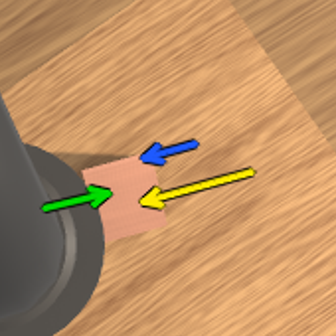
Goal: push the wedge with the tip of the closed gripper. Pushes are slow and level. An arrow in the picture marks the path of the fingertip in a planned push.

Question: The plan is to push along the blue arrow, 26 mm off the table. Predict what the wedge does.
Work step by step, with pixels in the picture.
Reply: The push goes from (194, 144) to (144, 158).
In the picture, it goes mostly left.
The center of mass is at (122, 188).
The push's line passes above the center of mass.
Pushing left, above the center of mass, turns it counterclockwise.
Answer: It slides, and turns counterclockwise by about 15° (seen from above).
